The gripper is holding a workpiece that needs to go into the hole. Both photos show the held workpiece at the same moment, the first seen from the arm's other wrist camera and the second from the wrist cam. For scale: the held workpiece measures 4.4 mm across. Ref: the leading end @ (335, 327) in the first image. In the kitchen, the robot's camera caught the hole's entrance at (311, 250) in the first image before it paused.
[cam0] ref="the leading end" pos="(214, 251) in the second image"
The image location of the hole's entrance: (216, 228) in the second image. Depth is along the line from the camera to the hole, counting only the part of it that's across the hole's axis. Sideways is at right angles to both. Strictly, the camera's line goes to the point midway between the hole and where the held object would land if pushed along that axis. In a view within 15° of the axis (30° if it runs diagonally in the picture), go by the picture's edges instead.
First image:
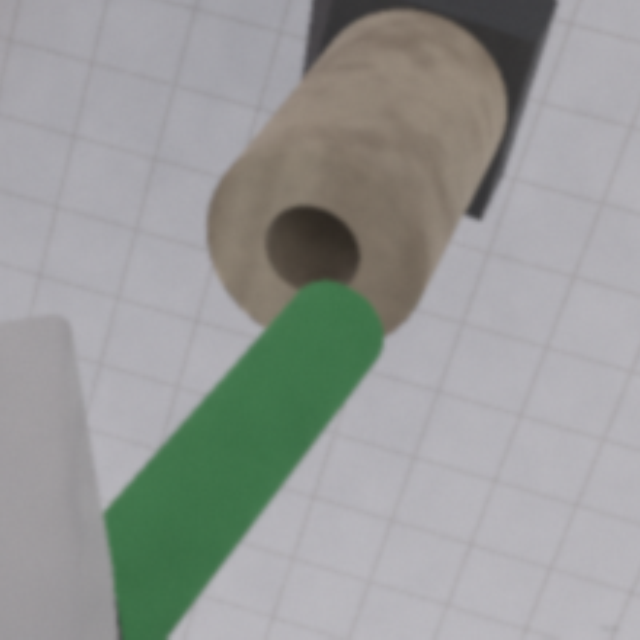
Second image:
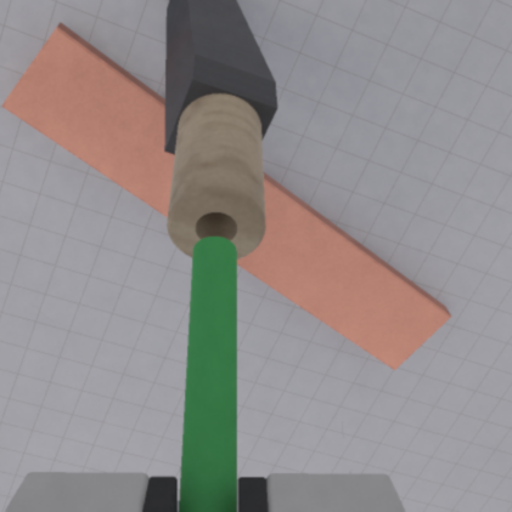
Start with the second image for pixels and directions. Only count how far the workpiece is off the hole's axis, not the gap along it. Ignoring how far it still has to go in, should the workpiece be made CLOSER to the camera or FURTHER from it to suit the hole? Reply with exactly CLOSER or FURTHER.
FURTHER
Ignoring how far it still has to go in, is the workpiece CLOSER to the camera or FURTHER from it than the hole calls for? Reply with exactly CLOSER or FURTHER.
CLOSER
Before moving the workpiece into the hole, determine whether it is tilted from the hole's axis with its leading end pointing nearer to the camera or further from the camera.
nearer
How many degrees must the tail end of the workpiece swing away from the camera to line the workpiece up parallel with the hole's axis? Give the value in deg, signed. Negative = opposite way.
-6
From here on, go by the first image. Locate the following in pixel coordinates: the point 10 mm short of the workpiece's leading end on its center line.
(240, 444)
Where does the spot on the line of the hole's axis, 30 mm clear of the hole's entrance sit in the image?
(63, 631)
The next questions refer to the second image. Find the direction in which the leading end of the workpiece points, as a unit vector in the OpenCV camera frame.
[0.00, -0.71, 0.70]
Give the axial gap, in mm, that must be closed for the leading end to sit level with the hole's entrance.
7.5 mm
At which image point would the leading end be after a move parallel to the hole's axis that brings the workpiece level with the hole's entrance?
(216, 205)
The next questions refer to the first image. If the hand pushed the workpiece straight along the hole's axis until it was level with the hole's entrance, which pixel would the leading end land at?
(378, 254)
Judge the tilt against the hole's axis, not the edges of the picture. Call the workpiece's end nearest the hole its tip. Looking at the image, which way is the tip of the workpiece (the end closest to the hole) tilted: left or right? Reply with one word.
right
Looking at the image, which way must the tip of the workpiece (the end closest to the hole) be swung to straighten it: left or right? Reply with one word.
left
